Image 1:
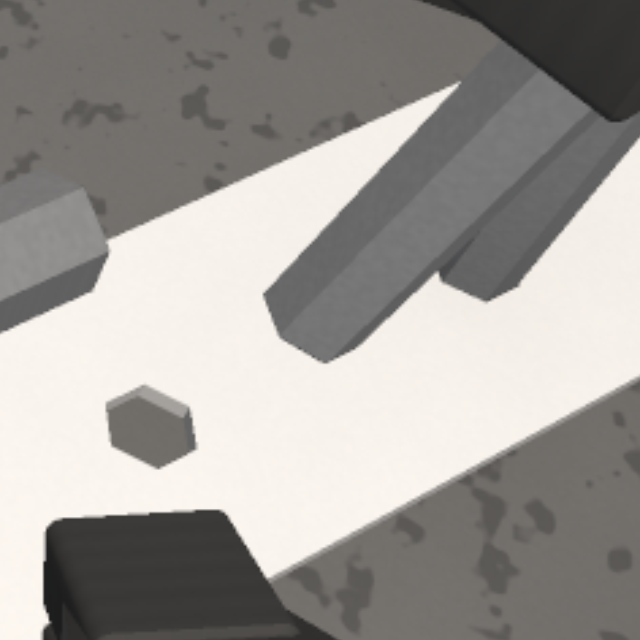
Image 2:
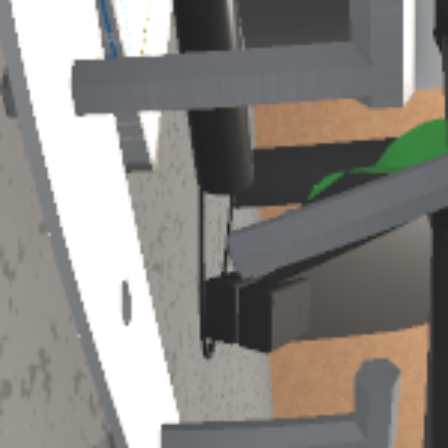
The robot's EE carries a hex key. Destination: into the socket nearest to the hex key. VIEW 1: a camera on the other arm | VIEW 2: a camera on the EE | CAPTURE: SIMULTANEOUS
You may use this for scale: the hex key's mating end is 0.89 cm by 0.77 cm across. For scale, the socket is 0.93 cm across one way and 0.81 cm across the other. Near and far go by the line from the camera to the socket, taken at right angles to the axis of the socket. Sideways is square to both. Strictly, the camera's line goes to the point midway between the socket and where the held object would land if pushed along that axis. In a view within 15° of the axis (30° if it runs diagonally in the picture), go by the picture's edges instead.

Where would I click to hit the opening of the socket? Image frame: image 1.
(150, 426)
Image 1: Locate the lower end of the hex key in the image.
(305, 325)
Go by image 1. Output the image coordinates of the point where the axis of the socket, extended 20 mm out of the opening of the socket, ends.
(219, 304)
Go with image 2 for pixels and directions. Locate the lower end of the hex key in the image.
(234, 256)
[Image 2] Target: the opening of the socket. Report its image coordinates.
(125, 302)
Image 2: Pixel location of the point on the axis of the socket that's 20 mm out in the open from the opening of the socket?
(242, 298)
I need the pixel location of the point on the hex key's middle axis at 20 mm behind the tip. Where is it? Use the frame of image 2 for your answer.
(346, 217)
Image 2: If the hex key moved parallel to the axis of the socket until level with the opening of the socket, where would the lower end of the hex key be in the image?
(123, 260)
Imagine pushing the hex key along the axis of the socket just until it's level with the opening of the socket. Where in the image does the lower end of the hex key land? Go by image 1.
(230, 439)
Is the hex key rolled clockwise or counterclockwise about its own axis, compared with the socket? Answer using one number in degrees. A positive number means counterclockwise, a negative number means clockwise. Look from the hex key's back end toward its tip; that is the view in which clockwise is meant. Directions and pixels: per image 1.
4.8
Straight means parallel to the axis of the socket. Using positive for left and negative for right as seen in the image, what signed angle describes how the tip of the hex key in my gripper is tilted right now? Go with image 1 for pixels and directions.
9.9°
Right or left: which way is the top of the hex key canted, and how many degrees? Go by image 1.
Right, 9.9 degrees
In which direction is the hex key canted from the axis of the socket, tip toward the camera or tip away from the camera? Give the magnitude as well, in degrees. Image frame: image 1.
14.0° toward
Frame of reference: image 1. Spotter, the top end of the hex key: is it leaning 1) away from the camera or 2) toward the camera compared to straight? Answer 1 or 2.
1
